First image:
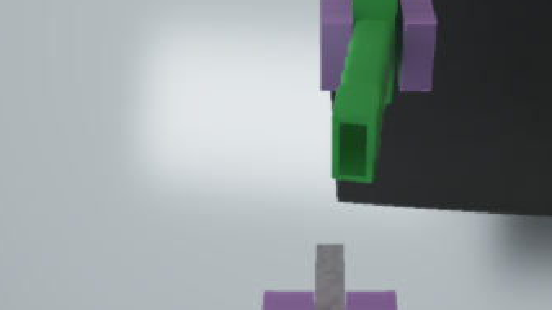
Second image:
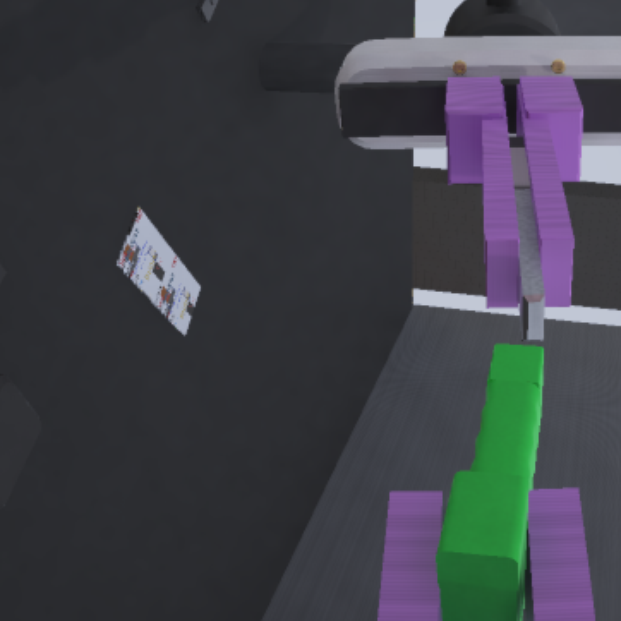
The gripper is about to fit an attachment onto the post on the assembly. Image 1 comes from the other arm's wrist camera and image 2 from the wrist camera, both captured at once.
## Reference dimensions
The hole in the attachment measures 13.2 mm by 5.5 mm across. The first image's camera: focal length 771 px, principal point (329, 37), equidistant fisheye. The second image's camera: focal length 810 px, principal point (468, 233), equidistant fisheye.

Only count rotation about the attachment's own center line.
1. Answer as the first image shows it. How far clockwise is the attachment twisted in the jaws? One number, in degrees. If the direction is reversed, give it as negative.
0
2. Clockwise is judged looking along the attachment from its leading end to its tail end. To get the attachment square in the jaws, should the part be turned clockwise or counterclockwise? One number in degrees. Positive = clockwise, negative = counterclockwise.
0
